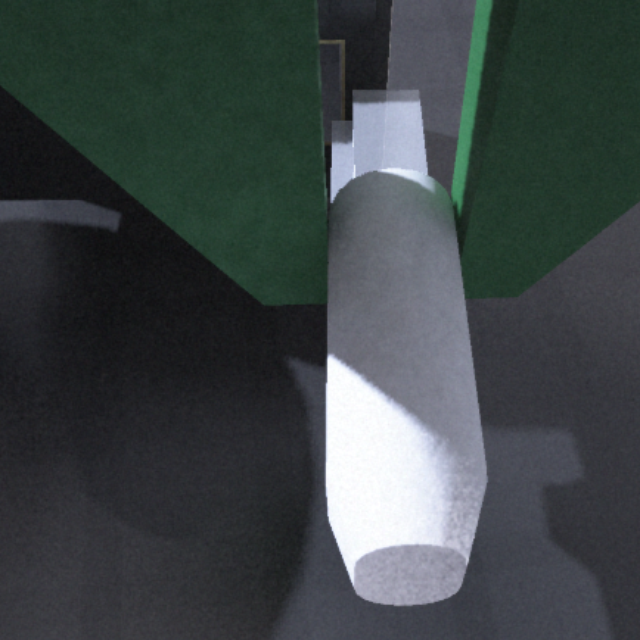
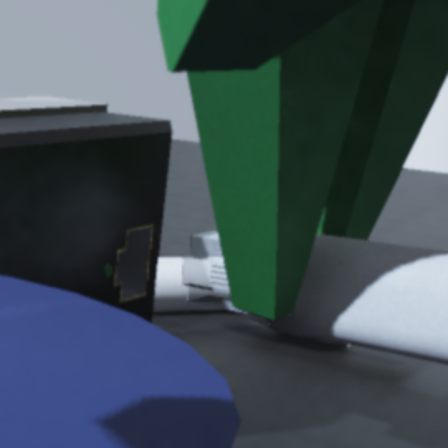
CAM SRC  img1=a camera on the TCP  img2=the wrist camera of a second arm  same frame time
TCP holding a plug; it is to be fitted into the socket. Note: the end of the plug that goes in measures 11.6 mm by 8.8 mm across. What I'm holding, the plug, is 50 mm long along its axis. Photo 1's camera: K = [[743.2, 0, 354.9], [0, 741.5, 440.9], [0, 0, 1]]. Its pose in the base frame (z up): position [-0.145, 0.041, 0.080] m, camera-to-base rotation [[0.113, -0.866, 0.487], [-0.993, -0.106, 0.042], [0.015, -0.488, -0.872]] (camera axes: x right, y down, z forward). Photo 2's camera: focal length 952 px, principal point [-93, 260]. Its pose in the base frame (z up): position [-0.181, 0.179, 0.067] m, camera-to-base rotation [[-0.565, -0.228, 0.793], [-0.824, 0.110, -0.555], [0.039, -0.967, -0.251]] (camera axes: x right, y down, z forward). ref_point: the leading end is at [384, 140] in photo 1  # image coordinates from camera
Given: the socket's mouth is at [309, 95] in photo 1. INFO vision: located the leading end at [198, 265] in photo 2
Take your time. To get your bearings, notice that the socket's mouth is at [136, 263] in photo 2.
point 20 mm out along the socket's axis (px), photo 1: [308, 227]
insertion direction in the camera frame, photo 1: [-0.03, -0.87, 0.49]
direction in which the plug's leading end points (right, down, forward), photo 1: [-0.01, -0.84, 0.55]
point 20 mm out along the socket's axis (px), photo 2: [241, 289]
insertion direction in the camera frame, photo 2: [-0.67, -0.21, 0.71]
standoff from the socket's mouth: 7.5 mm
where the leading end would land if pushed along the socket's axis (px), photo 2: [162, 256]
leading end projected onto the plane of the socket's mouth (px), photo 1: [381, 95]
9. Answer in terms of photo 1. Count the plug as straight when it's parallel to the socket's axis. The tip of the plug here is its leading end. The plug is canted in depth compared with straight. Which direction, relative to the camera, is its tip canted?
Away from the camera
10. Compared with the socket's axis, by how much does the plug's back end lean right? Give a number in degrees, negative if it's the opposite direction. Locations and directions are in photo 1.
-1
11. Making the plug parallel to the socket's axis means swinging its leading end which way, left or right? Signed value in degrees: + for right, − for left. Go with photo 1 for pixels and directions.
-1
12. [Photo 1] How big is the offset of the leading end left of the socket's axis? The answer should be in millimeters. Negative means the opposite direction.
-8.0
